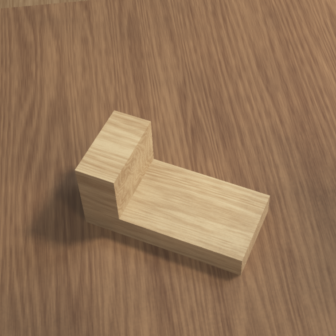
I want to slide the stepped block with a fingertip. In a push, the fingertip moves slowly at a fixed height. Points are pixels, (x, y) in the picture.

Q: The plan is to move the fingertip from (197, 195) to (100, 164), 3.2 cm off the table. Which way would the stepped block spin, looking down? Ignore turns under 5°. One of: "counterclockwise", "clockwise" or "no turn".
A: no turn
